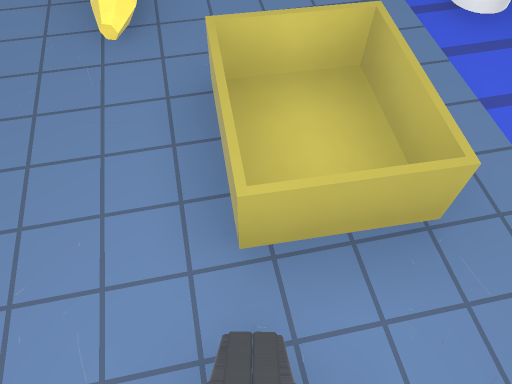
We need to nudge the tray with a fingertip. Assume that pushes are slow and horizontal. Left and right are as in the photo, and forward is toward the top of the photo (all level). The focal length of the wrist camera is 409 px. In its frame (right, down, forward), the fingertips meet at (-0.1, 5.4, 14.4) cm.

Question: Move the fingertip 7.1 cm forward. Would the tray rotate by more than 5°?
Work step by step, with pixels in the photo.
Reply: The push goes from (252, 345) to (252, 183).
In the photo, it goes mostly up.
The center of mass is at (315, 121). Projected to the push's height, it's at (313, 132).
The push's line passes left of the center of mass.
Pushing up, left of the center of mass, turns it clockwise.
Answer: Yes.
